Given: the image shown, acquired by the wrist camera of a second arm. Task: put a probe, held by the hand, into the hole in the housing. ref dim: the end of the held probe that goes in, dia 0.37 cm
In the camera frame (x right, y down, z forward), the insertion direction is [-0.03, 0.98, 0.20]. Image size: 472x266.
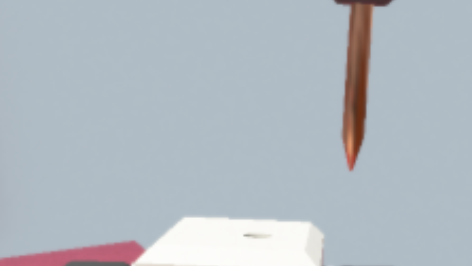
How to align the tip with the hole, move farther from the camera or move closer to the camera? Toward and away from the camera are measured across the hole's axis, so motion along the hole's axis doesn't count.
closer

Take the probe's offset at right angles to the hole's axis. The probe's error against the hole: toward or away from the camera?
Away

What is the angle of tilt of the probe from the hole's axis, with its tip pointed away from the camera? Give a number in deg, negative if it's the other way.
+1
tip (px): (350, 170)
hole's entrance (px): (258, 235)
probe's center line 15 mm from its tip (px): (356, 79)
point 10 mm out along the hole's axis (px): (260, 163)

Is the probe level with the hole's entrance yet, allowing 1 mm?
no
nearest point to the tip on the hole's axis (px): (259, 187)
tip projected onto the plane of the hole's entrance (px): (348, 209)
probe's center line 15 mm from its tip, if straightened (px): (355, 79)
